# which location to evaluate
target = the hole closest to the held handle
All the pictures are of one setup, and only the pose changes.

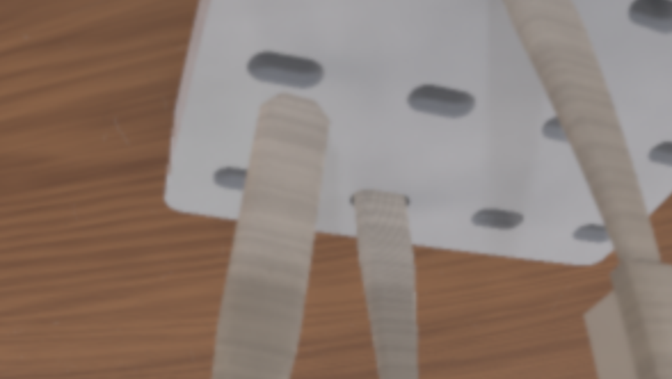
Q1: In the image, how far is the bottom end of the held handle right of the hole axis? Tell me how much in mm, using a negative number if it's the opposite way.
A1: 2
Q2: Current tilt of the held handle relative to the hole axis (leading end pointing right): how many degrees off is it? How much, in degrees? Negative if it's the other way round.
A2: 9.5
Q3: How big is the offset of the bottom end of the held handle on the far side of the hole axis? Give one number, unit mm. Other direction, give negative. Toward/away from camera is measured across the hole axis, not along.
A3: 0
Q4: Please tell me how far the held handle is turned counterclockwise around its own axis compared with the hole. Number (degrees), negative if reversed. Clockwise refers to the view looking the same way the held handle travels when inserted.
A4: 0.1
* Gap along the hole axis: 11 mm

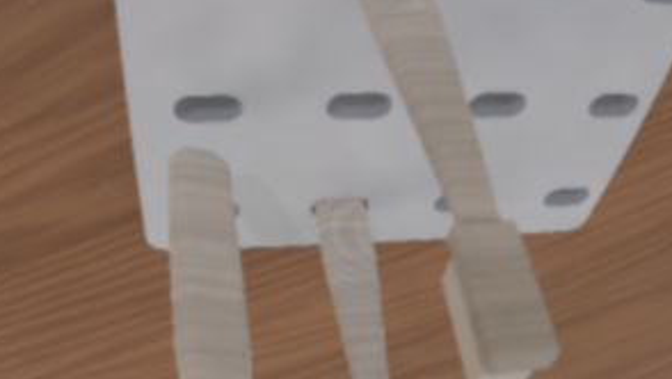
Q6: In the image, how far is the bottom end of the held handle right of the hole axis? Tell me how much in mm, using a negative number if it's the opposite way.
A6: -3
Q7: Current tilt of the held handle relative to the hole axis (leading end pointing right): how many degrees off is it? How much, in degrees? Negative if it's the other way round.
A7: -2.4
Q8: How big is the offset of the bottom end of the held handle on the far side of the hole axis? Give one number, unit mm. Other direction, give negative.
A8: 2
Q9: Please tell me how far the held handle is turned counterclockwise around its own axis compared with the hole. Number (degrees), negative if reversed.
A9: -20.5
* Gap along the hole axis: 15 mm

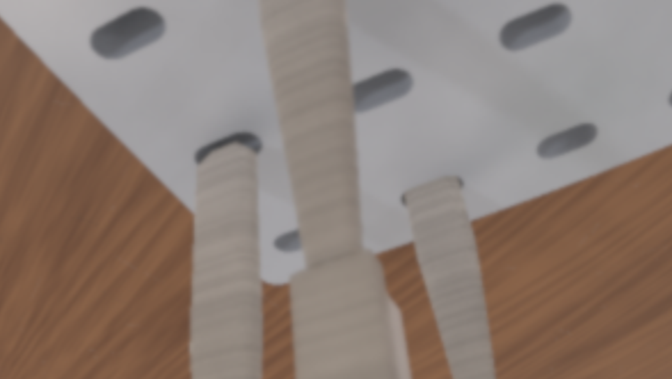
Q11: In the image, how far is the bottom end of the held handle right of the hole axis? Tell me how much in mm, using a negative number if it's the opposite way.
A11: 0
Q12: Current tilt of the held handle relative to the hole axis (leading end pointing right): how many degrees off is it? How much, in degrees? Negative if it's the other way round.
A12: 0.2
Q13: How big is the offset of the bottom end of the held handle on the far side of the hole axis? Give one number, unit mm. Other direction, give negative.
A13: -1
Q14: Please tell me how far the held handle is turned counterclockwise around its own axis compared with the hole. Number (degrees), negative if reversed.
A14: 0.0
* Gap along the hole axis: 1 mm

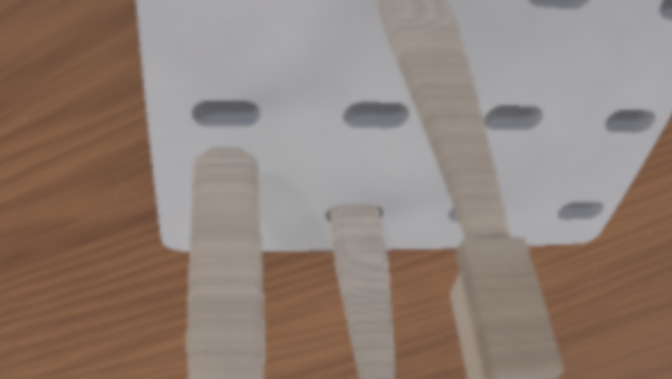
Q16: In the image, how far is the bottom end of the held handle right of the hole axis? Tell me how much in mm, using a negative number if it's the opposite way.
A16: 0
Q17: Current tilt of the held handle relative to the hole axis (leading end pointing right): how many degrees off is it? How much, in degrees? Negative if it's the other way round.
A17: 0.0
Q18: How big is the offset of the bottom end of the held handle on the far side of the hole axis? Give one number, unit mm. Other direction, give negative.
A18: 0
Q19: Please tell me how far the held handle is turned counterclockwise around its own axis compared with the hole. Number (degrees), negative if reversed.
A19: 0.0
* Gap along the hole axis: 15 mm

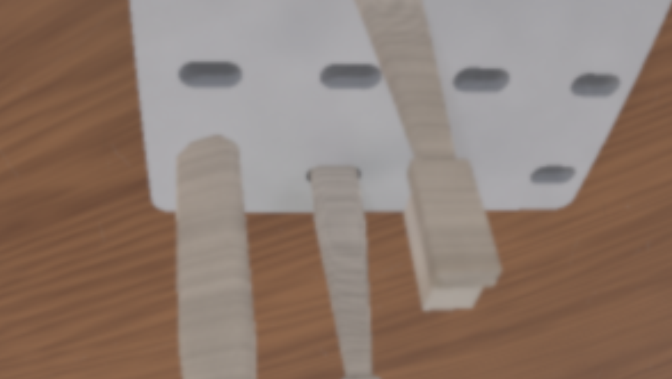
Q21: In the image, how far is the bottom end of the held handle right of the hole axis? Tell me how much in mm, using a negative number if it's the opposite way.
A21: 0
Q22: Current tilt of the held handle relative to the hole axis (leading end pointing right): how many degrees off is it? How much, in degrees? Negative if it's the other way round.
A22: -3.2
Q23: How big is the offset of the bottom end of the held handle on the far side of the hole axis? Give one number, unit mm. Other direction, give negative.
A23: -6
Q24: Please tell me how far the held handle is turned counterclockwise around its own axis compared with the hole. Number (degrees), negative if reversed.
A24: 21.4
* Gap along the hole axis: 34 mm
